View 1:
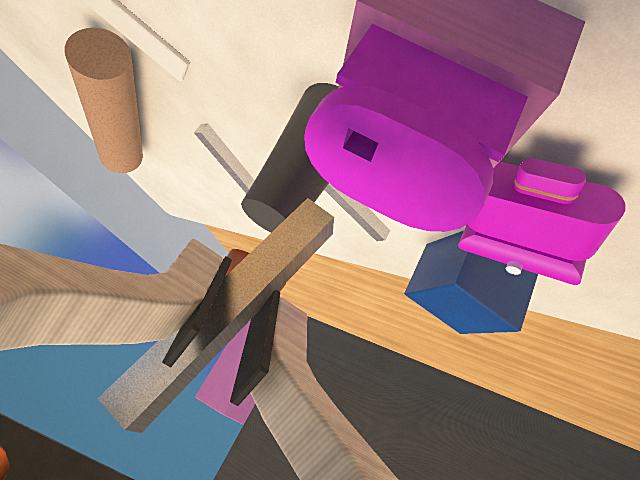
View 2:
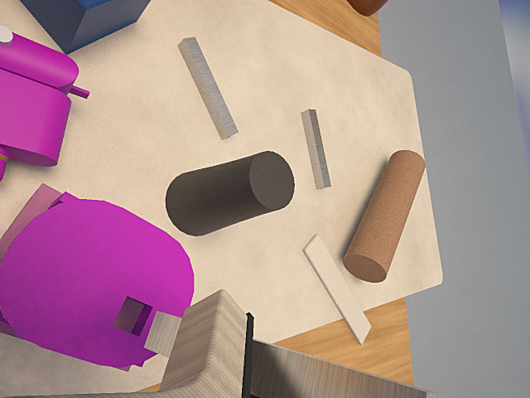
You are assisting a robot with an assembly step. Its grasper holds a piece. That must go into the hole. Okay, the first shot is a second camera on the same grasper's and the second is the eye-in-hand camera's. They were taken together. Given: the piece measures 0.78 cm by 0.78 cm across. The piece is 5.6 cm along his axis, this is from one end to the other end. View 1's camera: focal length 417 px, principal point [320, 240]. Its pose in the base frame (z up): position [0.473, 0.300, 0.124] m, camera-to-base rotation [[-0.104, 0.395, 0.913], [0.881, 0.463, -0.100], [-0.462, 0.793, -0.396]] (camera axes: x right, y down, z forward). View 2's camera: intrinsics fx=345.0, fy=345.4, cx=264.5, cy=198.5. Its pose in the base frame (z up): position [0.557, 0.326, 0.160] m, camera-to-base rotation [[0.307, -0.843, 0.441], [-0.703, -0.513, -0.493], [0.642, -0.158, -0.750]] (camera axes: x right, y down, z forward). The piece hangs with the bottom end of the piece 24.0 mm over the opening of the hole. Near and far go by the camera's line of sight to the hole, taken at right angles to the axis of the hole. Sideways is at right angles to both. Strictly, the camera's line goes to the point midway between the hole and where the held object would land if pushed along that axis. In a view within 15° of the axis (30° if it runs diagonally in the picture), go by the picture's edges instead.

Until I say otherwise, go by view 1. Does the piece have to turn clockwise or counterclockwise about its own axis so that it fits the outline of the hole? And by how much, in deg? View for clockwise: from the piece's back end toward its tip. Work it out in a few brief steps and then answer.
Across its tip, its midline runs from [307, 207] to [333, 225]
Matched to the hole, that would run from [308, 206] to [333, 227]
So it's rolled about 8° counterclockwise
=> Clockwise, 8°
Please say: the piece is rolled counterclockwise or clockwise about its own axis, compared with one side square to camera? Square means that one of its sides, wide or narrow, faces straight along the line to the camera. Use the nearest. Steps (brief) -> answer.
Across its tip, its midline runs from [307, 207] to [333, 225]
Square to the camera, that would run from [308, 204] to [332, 228]
So it's rolled about 21° counterclockwise
=> Counterclockwise
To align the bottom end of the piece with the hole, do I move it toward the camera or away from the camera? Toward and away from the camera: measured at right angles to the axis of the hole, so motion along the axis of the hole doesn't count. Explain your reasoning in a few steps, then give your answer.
View 1: tip at [320, 216], hole at [359, 145]
View 2: tip at [164, 331], hole at [133, 316]
Let g be the gap along the axis, d the offset away from view 1's camera, and s the offset to the right in view 1
s ≈ 0.7 mm
In view 1 it looks 18.2 mm out along the axis: 0.8 g + 0.6 d = 18.2
In view 2 it looks 1.4 mm across the axis (down is positive): -0.97 d - 0.23 s = 1.4
Solving: g = 24.0 mm, d = -1.6 mm
=> Away
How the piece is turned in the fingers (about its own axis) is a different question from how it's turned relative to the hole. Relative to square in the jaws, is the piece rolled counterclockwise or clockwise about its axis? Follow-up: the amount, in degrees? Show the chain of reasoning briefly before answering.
Across its tip, its midline runs from [307, 207] to [333, 225]
Square in the fingers, that would run from [309, 204] to [331, 228]
So it's rolled about 28° counterclockwise
=> Counterclockwise, 28°
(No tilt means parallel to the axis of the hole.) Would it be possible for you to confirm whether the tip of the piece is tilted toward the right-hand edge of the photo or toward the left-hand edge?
It is tilted toward the right-hand edge.
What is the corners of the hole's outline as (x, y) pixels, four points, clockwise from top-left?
[348, 127], [378, 143], [370, 162], [342, 148]
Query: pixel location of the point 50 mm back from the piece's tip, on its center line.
[147, 389]
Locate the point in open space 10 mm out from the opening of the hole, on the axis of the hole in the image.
[342, 174]
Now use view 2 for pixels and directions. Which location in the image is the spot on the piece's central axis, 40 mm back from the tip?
[318, 386]
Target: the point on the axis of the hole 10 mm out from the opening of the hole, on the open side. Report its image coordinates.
[146, 319]
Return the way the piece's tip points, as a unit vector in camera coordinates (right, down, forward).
[-0.78, 0.03, 0.63]
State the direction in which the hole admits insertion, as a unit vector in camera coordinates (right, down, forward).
[-0.64, 0.16, 0.75]
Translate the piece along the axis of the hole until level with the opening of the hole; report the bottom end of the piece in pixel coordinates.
[127, 320]
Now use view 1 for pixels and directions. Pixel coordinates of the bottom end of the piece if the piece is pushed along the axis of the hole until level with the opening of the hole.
[364, 143]
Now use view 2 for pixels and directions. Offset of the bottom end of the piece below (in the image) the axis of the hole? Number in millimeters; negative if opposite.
1.4
